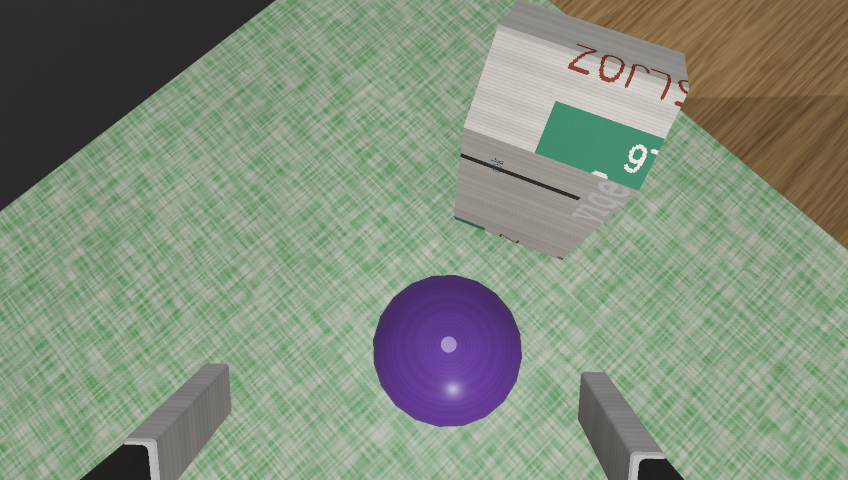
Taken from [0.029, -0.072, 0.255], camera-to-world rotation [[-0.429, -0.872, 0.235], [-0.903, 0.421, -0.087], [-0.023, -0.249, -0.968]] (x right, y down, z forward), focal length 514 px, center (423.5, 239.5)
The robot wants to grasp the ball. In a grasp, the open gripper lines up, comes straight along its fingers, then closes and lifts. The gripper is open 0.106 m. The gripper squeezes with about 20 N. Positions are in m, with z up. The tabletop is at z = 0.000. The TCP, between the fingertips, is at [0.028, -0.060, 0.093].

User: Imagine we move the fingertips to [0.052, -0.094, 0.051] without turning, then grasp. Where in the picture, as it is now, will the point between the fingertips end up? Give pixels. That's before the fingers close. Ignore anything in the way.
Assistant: [462, 294]

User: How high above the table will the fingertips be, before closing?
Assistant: 0.051 m

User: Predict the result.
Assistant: It slips out of the fingers as they lift.
